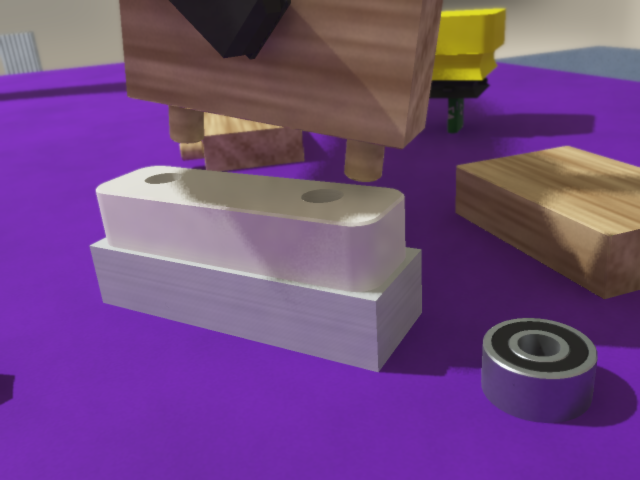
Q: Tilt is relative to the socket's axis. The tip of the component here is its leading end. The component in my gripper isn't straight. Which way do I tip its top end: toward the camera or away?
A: Away from the camera.
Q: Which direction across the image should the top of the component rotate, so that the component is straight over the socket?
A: Left
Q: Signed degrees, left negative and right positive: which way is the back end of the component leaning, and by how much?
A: +6.9°
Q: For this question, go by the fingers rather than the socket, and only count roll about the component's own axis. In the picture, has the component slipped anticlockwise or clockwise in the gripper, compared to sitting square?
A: anticlockwise
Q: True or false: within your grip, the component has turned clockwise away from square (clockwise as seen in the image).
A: False
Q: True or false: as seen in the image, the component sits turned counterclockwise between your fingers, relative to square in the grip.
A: True
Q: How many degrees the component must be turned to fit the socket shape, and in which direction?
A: 5.0° clockwise
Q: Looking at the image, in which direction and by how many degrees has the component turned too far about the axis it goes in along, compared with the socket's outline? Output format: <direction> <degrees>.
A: counterclockwise 5.0
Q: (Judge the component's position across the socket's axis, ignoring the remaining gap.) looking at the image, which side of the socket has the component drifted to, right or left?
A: right
